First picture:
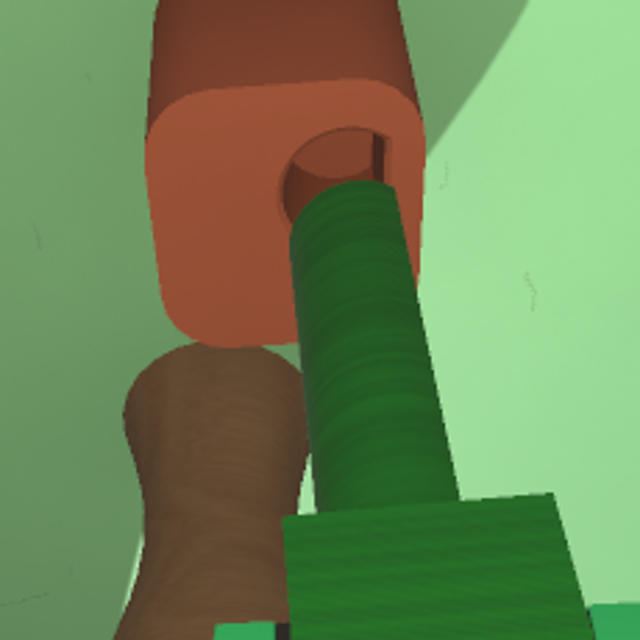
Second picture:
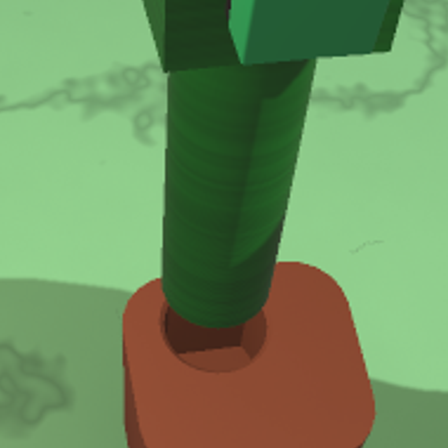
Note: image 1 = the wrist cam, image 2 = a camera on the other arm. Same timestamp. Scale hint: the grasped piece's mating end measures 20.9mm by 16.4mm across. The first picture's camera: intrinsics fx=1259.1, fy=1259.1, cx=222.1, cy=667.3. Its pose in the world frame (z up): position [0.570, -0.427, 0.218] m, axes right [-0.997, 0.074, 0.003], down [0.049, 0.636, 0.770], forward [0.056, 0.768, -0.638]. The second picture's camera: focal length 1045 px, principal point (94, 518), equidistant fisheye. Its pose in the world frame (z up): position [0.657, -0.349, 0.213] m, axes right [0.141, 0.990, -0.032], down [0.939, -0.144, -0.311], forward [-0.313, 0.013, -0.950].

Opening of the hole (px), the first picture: (346, 195)
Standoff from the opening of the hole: 16 mm
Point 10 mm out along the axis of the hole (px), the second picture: (219, 297)
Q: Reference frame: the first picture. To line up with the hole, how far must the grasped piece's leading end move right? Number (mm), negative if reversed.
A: 0
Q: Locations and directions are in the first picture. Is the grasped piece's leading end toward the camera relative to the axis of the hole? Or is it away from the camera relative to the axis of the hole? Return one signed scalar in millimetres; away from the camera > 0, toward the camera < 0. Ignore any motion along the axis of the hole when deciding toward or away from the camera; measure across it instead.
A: -1
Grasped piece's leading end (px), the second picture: (215, 280)
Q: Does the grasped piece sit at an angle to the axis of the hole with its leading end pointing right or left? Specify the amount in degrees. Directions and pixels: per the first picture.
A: Left, 1.2°
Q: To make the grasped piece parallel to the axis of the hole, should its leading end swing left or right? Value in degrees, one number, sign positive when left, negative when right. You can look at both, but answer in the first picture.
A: -1.2
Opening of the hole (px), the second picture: (216, 322)
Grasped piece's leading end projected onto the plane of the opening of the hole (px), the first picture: (349, 188)
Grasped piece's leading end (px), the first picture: (356, 243)
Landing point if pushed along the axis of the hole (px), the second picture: (210, 321)
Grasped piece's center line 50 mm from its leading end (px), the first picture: (391, 455)
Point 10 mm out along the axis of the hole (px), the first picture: (351, 228)
